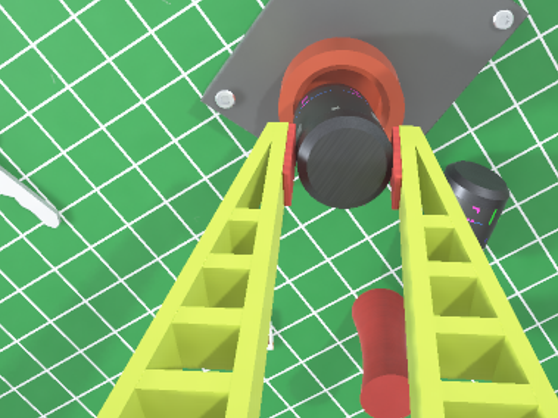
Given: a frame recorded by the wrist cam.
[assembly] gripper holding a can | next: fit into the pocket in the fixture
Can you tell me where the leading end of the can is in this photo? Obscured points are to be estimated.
(332, 119)
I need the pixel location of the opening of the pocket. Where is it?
(341, 110)
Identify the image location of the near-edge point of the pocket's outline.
(339, 71)
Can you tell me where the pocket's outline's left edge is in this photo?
(300, 112)
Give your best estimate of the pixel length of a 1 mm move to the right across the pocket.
3.6
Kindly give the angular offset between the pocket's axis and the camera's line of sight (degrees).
23 deg
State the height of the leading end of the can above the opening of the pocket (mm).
7.8 mm
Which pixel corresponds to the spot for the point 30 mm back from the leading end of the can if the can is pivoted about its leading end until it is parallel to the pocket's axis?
(334, 174)
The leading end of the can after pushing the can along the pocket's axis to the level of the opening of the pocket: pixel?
(332, 108)
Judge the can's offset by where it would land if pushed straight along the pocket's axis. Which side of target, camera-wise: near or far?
Near.
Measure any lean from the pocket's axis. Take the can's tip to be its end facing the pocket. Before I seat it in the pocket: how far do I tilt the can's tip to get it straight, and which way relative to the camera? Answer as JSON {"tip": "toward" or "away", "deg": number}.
{"tip": "toward", "deg": 8}
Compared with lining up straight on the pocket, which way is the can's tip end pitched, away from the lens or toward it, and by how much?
Away from the lens, 8°
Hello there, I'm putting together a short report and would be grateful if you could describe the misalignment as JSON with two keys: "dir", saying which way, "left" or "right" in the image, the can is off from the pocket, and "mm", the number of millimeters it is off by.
{"dir": "left", "mm": 2.5}
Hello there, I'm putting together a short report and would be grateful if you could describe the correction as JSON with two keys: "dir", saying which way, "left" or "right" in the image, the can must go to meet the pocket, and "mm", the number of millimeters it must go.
{"dir": "right", "mm": 2.5}
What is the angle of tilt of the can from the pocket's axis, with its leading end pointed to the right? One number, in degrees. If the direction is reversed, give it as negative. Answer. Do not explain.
-4
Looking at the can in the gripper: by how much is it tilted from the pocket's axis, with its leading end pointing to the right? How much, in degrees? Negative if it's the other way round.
-4
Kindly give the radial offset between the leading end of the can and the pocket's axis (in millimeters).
2.6 mm
